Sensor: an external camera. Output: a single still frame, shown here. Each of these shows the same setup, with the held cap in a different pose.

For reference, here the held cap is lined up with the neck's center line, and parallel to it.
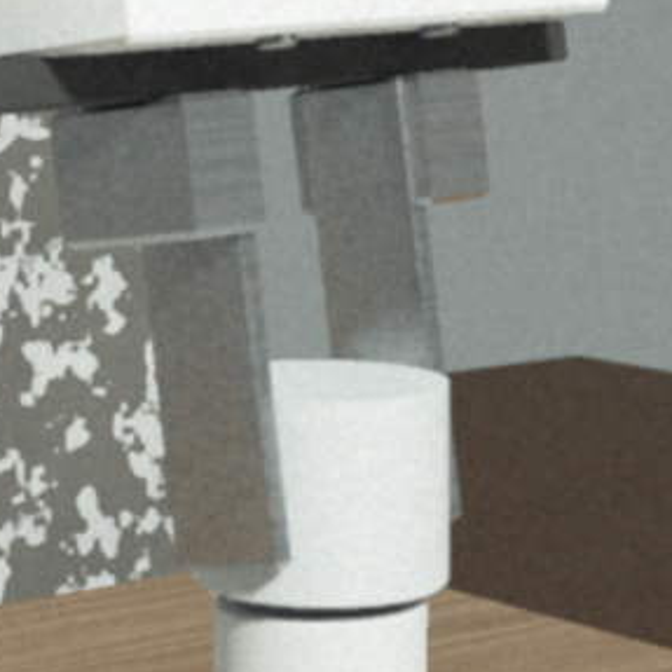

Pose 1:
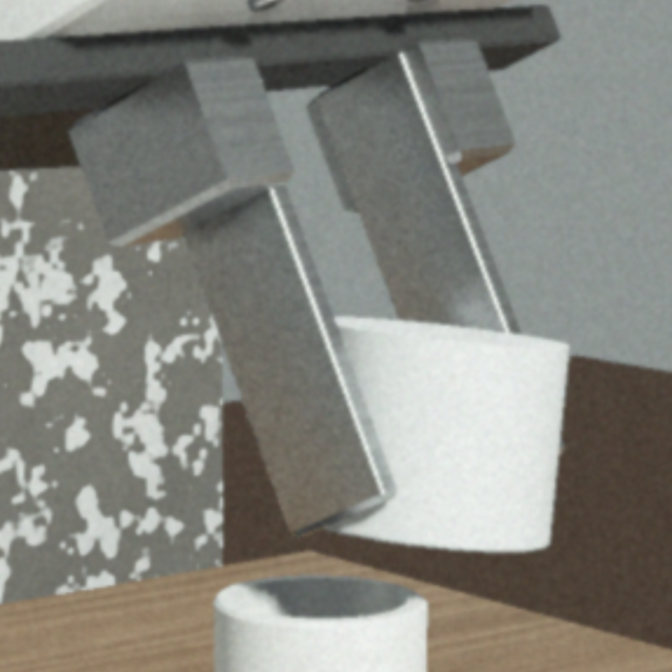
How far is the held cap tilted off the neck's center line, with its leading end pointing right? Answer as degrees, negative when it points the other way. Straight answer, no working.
-6

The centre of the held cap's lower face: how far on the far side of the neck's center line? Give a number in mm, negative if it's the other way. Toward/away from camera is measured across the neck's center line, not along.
4.5

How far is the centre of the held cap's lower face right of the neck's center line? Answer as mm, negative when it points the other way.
13.0

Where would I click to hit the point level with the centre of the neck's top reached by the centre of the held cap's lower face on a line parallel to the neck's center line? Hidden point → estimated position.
x=421, y=591

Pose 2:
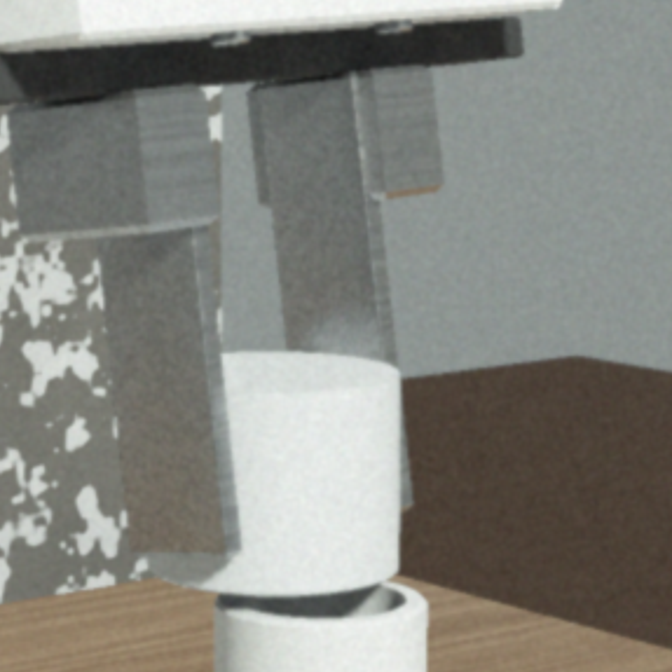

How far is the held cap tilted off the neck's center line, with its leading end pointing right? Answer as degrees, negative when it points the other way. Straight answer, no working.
0

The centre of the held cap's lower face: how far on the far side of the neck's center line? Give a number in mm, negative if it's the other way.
5.3

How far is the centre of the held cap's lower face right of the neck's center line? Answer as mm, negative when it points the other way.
-6.2

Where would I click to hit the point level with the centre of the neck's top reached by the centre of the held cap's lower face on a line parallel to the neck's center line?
x=272, y=588

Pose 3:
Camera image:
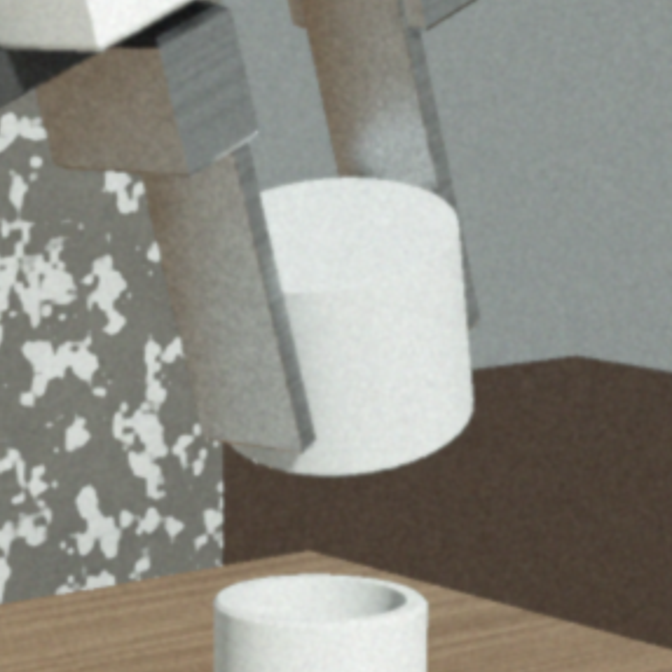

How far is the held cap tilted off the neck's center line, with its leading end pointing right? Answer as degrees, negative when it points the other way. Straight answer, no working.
5

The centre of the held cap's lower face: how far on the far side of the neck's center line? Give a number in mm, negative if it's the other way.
4.9

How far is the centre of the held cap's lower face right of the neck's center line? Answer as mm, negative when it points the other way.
3.3

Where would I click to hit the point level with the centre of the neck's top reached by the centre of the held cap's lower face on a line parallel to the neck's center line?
x=345, y=589

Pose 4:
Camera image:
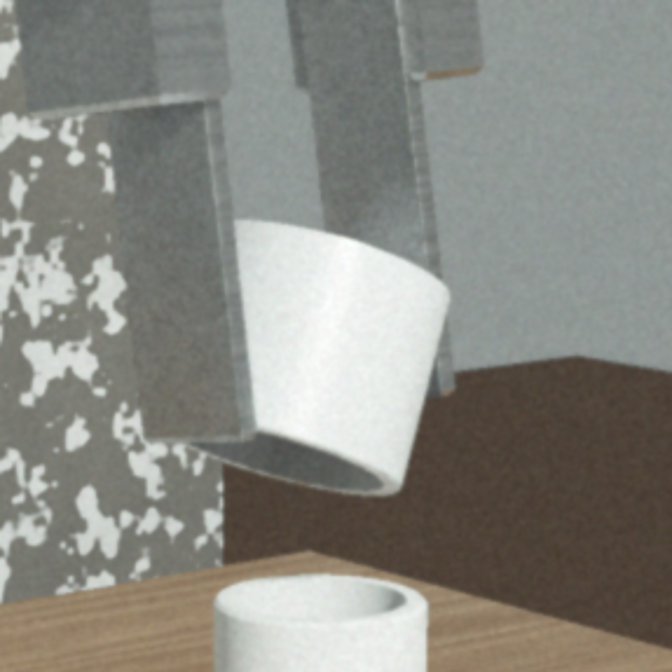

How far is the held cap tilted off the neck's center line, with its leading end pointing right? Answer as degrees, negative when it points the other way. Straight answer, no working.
-15

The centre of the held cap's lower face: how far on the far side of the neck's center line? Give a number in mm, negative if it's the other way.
-4.5

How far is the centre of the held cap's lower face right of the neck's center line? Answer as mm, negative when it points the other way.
-5.8

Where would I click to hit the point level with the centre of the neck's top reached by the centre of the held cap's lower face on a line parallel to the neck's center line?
x=274, y=606

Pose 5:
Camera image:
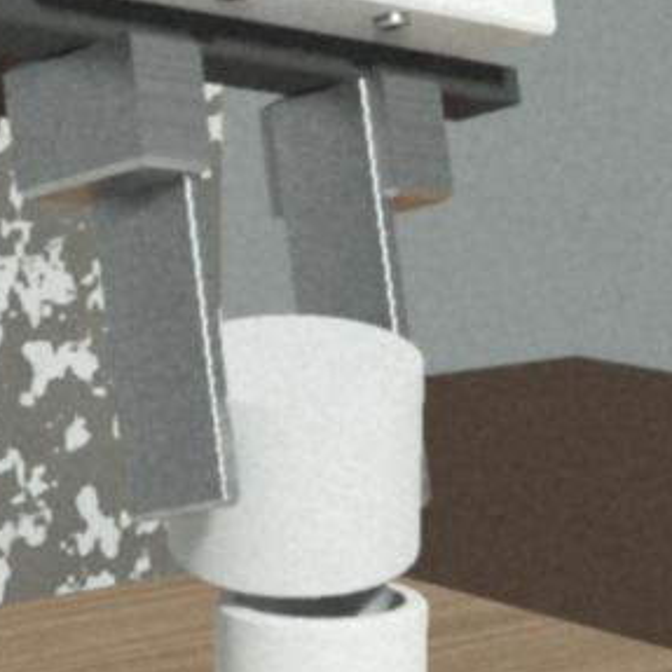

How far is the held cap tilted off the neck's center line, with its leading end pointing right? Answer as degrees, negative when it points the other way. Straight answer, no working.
-1

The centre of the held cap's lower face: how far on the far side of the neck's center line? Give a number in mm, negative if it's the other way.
5.8

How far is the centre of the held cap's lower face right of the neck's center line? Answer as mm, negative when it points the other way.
-3.5

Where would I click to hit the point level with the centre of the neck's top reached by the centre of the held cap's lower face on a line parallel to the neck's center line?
x=292, y=587

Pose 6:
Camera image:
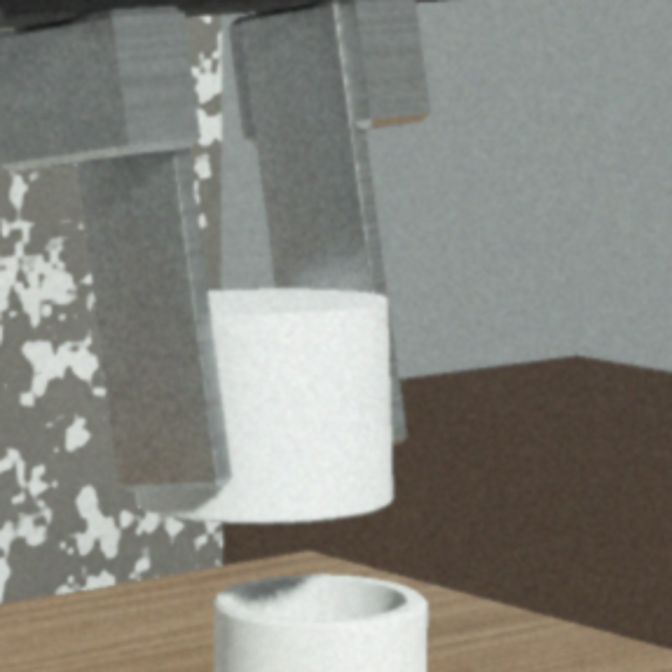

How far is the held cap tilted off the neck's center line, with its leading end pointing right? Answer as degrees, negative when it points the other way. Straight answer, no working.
1

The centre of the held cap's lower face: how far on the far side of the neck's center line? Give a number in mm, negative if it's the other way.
-0.7

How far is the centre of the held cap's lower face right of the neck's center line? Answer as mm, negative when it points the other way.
-7.2

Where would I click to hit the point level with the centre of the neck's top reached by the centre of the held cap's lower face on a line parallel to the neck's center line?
x=264, y=599

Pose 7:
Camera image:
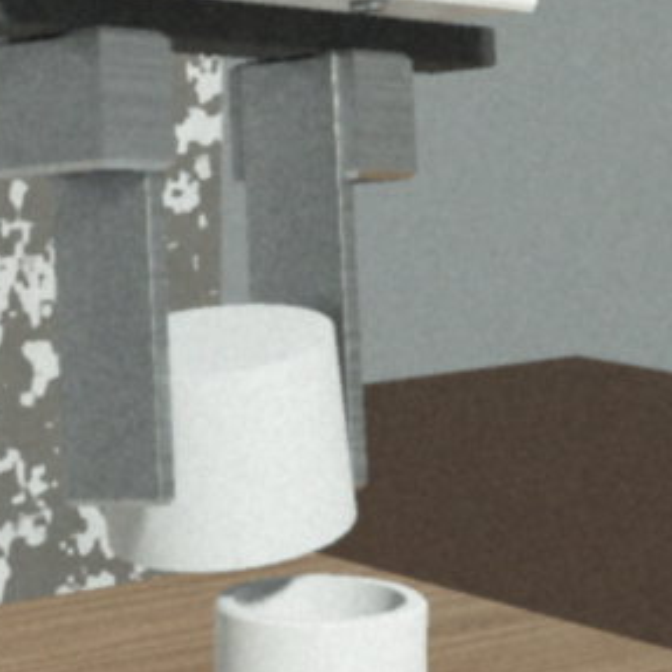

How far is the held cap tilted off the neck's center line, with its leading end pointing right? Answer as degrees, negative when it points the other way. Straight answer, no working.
7

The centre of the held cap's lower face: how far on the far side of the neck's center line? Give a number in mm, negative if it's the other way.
7.9

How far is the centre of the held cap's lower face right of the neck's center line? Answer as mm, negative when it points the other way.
-11.5

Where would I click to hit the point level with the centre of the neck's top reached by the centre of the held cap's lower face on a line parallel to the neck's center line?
x=231, y=583
